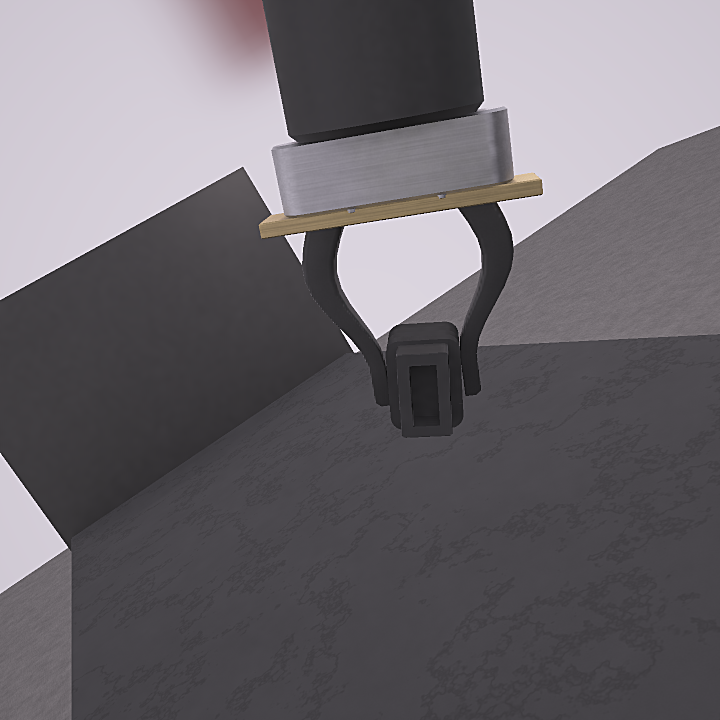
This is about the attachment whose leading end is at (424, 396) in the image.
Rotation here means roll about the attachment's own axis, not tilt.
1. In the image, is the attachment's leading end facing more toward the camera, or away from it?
Toward
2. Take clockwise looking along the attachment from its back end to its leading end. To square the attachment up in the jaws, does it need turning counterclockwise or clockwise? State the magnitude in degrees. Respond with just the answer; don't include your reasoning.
Clockwise, 5°
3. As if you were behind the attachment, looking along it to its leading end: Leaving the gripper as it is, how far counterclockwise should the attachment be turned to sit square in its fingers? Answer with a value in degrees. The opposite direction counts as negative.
-5
